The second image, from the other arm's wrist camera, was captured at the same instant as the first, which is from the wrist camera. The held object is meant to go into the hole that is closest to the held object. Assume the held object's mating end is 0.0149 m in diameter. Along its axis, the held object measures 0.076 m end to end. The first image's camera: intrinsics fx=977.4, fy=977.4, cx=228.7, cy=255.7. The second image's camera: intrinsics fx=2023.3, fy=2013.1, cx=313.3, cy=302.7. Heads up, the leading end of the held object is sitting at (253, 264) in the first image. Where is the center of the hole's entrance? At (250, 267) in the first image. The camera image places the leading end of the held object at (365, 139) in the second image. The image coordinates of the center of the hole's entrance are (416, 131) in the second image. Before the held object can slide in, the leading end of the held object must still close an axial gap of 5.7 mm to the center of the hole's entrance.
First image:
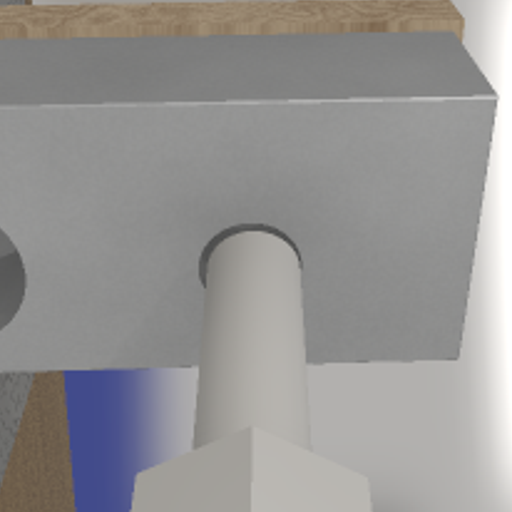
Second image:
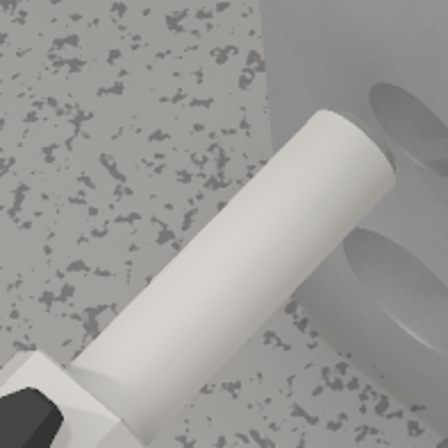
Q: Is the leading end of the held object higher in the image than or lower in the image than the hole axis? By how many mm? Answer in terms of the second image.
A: higher, 4 mm
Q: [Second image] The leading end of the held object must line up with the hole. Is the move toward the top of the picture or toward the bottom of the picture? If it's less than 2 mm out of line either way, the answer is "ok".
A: down
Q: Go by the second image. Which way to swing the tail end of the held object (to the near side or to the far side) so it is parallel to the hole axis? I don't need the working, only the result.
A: near side
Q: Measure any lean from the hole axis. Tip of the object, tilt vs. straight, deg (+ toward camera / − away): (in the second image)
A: 3°
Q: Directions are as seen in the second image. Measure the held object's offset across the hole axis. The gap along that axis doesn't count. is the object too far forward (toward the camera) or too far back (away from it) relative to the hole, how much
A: too far back, 1 mm
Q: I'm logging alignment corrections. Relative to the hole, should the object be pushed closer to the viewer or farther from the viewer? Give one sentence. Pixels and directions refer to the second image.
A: It should be pushed closer to the viewer.
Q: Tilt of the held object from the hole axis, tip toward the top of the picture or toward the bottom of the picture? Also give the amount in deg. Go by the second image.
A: up, 2°
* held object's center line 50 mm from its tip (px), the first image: (251, 494)
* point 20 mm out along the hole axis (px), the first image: (257, 339)
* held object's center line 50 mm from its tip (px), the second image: (117, 395)
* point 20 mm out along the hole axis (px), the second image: (319, 225)
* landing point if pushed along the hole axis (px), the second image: (392, 112)
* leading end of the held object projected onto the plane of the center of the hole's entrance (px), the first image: (251, 245)
